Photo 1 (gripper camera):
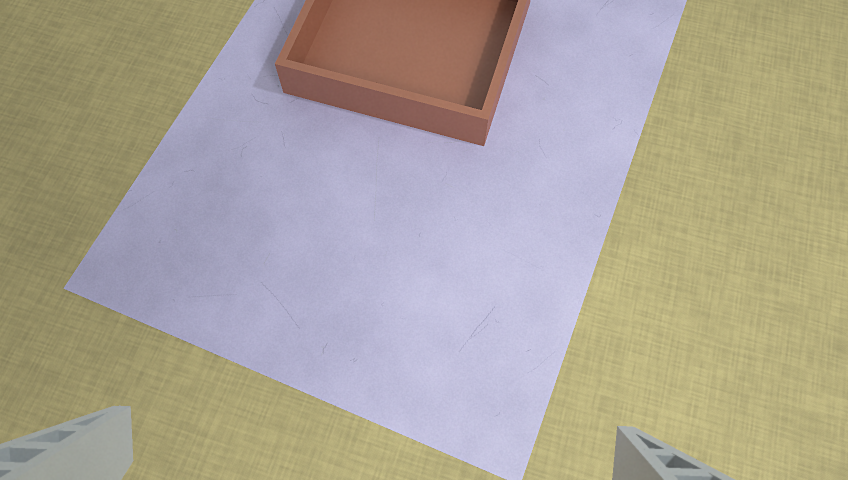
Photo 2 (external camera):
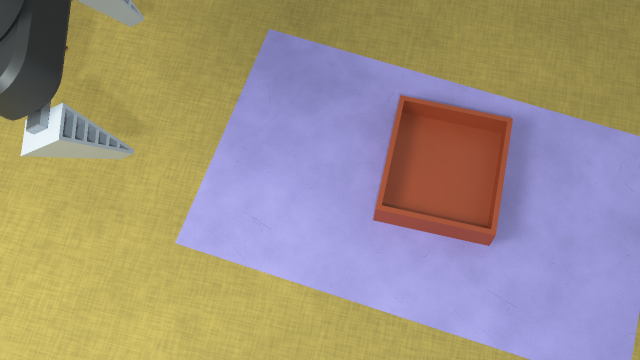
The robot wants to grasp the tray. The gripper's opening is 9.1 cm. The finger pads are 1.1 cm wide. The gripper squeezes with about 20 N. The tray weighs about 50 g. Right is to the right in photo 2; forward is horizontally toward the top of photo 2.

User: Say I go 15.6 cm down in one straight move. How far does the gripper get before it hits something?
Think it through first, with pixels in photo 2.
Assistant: Path of the gripper's tip: [132, 85] to [170, 190]
Height above the table: 14.8 cm to -0.8 cm
After 14.6 cm, a finger hits the table at [166, 133].
Answer: About 14.6 cm
